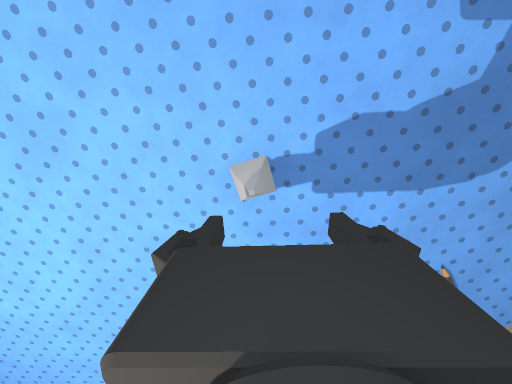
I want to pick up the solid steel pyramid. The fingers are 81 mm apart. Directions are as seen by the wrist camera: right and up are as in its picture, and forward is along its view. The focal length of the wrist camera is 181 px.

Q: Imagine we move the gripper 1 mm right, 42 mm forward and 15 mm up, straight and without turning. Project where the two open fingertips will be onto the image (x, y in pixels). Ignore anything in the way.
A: [231, 203] and [312, 200]

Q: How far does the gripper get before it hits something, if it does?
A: All the way
